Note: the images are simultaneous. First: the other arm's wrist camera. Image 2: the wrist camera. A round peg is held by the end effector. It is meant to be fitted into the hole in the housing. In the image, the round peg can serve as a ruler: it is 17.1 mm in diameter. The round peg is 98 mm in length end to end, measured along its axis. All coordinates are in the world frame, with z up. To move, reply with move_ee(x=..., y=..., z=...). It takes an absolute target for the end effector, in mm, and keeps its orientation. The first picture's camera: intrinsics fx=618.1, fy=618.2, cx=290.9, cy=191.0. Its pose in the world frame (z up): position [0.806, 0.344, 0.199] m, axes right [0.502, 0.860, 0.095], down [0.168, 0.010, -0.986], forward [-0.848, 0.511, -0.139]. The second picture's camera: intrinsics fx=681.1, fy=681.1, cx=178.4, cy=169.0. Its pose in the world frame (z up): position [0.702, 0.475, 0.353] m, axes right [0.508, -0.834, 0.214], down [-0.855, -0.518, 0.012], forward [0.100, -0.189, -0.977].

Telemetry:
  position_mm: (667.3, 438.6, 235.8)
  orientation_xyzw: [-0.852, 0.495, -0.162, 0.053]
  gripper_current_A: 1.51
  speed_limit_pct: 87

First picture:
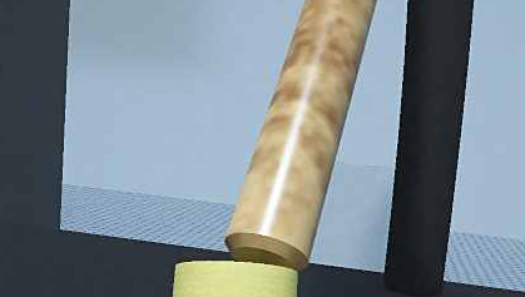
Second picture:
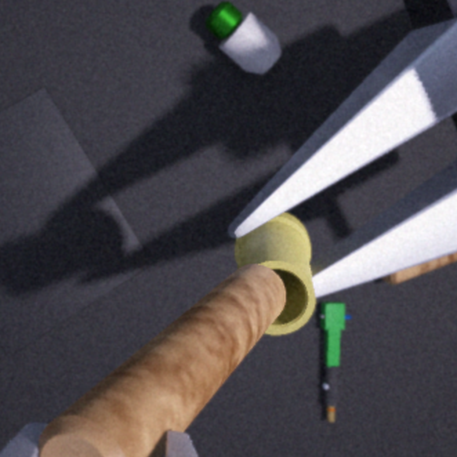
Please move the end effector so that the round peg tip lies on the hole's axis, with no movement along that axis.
move_ee(x=667.3, y=433.0, z=236.7)
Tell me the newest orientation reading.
[-0.852, 0.495, -0.162, 0.053]
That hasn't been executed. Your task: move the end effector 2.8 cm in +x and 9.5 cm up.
move_ee(x=695.3, y=438.6, z=330.8)
